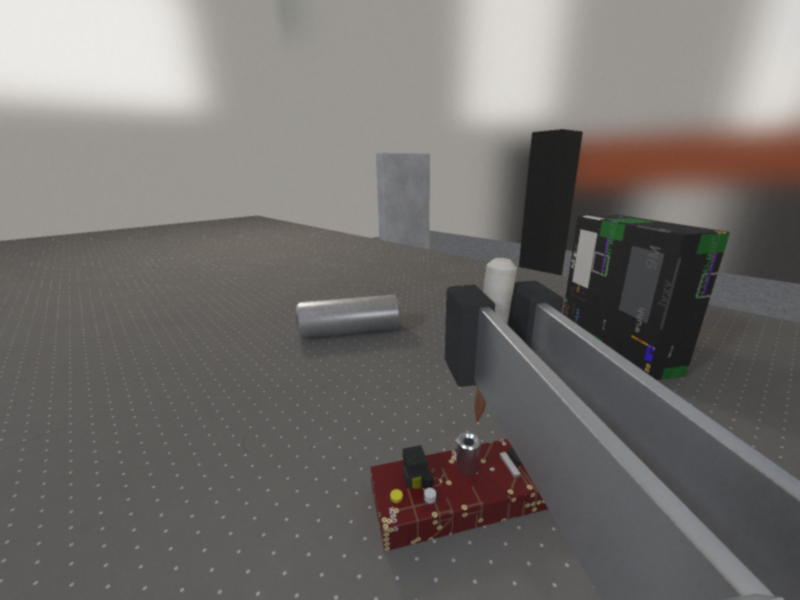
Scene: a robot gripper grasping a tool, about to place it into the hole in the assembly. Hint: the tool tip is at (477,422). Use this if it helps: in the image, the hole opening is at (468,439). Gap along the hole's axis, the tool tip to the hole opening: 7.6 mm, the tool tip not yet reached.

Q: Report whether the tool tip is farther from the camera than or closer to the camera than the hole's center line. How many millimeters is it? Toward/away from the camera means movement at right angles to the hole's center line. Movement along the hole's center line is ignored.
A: farther, 0.7 mm
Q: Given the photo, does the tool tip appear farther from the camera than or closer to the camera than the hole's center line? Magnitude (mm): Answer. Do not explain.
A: farther, 0.7 mm
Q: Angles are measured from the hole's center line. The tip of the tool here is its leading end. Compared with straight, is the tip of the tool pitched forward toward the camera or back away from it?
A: The tip is pitched forward toward the camera.
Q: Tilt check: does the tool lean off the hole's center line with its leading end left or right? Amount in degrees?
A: left, 4°
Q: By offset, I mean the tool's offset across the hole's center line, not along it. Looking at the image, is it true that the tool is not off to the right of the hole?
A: No
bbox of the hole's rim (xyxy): [462, 435, 474, 444]
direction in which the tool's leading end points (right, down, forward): [-0.06, 0.94, 0.32]
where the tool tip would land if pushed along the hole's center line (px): (476,439)
